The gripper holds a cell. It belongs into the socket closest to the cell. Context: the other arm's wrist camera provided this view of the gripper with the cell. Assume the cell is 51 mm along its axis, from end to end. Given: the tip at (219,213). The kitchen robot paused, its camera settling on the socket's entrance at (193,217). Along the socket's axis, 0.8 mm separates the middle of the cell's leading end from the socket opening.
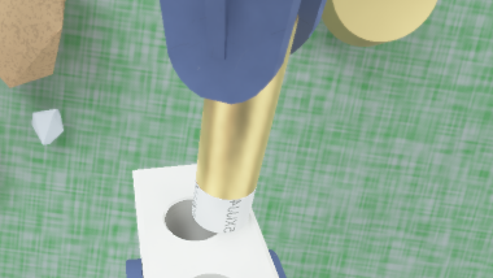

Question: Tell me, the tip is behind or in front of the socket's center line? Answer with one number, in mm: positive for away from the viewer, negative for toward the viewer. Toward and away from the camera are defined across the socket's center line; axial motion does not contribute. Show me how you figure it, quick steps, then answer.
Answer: Tip at (219,213), socket at (193,217)
Gap along the axis ≈ 0.8 mm
Pushed straight in, it lands at (219,215)
Its miss has a component of 4.4 px away from the viewer
Scale that way ≈ 2.79 px/mm
Offset = 4.4 / 2.79 = 1.6 mm
=> 1.6

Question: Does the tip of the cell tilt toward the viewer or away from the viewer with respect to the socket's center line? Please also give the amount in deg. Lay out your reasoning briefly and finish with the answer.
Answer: If it were straight, the cell would be seen about 45° from end-on
It's seen about 44° from end-on
Its rear end leans 45 - 44 = 1° toward the viewer, so its tip points away from the viewer
=> 1° away

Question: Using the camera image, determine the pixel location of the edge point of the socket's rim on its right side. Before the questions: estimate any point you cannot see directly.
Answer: (223,220)

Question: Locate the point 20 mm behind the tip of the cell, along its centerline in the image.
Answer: (231,151)

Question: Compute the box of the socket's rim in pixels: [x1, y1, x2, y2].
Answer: [164, 197, 222, 239]

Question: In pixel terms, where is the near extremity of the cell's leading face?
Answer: (218,234)

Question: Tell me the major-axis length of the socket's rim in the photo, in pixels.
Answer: 58

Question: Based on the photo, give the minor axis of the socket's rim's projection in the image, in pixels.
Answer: 41

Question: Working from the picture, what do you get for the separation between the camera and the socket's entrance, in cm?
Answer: 10.8 cm

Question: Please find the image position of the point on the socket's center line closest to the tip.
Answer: (193,215)
